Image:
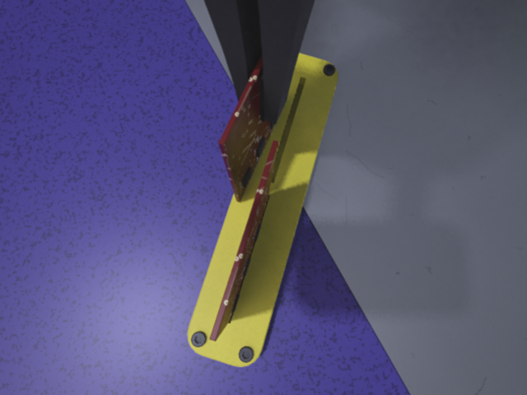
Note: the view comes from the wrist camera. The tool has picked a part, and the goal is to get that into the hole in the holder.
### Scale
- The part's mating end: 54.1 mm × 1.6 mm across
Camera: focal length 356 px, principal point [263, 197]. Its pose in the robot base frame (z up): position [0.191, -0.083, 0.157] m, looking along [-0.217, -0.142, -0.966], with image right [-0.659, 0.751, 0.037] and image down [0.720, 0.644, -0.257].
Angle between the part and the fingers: 0°

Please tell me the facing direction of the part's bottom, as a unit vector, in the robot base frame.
[-0.03, 0.02, -1.00]
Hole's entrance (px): [287, 127]
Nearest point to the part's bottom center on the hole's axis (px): [288, 126]

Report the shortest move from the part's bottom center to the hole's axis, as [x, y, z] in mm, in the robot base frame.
[-15.8, 1.5, 0.0]

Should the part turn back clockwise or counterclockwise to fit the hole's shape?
counterclockwise

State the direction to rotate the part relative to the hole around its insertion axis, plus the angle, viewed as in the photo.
counterclockwise, 6°
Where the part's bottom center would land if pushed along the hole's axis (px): [262, 149]

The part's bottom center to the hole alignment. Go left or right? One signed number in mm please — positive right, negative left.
10
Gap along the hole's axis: 1 mm

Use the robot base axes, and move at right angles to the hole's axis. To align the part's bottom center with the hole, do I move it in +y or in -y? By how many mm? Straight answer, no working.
+y, 2 mm

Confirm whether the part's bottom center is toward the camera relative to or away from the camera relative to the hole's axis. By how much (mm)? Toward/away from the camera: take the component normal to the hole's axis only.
Toward, 13 mm

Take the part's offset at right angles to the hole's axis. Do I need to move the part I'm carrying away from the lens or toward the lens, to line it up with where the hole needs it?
I need to move it away from the lens.

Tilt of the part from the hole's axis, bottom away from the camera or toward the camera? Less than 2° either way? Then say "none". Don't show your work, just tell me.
none
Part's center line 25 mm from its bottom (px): [262, 123]
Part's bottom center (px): [262, 148]

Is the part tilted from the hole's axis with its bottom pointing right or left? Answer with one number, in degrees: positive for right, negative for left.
2

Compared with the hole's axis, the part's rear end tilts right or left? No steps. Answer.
Left
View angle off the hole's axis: 27°
